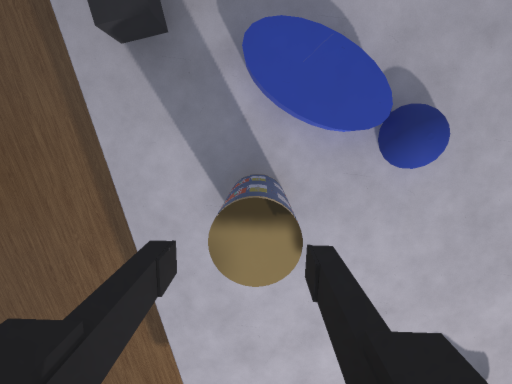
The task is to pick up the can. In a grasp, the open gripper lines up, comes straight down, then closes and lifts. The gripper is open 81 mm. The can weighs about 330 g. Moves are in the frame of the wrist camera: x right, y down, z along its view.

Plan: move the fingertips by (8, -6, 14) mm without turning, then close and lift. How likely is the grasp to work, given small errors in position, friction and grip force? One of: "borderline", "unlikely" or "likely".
unlikely

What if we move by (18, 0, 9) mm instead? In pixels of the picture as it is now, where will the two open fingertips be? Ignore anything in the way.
(208, 253) and (331, 257)

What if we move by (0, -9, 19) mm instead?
(185, 237) and (300, 240)
